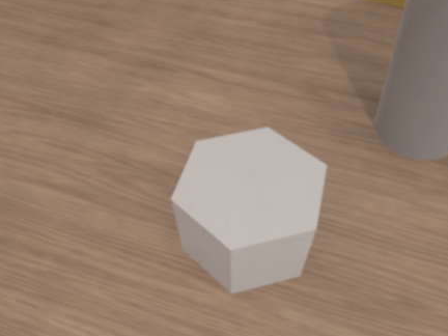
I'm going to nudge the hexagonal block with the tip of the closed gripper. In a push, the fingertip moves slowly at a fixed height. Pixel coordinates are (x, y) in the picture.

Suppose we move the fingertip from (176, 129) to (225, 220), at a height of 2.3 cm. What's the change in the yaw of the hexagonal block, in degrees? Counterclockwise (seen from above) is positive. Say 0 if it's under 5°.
29
